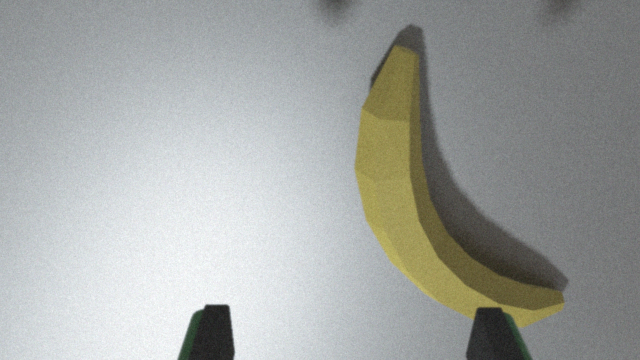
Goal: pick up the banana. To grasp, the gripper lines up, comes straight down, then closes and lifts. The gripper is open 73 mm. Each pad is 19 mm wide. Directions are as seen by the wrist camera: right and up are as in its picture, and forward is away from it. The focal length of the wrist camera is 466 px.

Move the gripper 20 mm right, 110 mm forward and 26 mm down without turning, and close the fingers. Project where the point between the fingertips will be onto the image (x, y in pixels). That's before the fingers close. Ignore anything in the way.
(374, 312)

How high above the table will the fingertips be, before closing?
10 mm

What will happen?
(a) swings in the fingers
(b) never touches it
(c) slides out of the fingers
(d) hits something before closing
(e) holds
d
